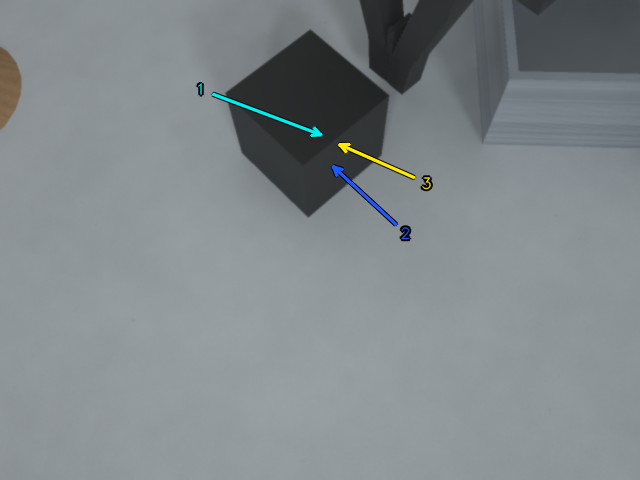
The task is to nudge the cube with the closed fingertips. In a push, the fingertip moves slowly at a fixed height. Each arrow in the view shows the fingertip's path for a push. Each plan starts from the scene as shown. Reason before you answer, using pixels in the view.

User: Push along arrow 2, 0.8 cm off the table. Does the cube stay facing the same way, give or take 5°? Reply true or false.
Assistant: Center of mass: (309, 126)
Path: (395, 224) to (333, 167)
The line of the push goes through the center of mass.
That leaves almost no lever to turn it.
Answer: true

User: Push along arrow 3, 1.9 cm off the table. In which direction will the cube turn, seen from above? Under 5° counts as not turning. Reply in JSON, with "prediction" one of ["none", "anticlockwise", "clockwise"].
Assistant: Center of mass: (309, 126)
Path: (413, 177) to (340, 144)
The line of the push goes through the center of mass.
That leaves almost no lever to turn it.
Answer: {"prediction": "none"}
